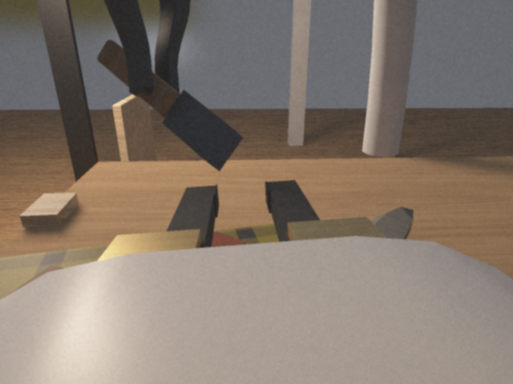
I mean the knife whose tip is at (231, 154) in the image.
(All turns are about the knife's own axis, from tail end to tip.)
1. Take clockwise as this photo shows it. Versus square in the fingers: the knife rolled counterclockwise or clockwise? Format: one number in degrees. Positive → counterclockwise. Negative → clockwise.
-13
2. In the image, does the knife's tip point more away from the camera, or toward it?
toward
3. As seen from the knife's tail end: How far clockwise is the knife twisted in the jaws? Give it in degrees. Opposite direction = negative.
-13
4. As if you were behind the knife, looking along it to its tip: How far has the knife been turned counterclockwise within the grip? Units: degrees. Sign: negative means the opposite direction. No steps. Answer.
13
